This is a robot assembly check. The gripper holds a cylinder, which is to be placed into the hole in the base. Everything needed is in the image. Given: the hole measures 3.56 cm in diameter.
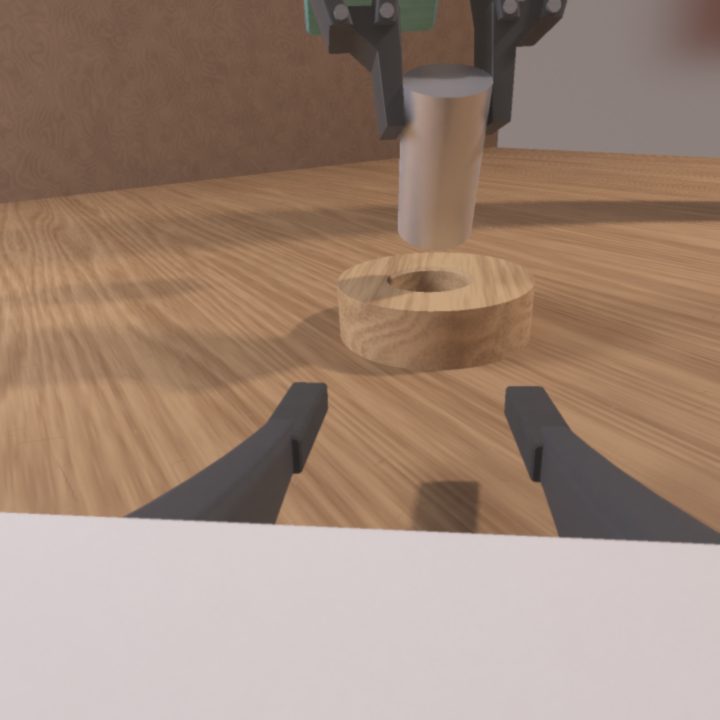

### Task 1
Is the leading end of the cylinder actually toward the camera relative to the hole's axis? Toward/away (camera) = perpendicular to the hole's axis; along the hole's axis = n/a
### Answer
yes

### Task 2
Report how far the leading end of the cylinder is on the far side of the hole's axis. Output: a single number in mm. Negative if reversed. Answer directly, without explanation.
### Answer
-3.9

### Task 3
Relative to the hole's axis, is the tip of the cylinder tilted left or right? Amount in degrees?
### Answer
left, 4°

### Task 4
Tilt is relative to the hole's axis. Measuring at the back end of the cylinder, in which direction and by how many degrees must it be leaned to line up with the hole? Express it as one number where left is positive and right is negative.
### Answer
+4°

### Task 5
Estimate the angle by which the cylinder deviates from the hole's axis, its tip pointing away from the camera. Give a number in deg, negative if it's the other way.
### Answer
+21

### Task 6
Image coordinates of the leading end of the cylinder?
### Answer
(434, 228)

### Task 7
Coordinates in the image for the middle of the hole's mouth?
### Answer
(429, 278)

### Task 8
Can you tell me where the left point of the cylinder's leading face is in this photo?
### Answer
(397, 227)

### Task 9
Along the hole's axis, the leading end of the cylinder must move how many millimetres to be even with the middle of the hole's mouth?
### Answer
23.2 mm

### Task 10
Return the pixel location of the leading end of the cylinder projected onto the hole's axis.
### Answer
(430, 226)

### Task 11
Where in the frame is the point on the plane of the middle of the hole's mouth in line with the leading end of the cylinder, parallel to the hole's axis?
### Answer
(433, 281)

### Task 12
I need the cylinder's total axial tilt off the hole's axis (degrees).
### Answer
22°
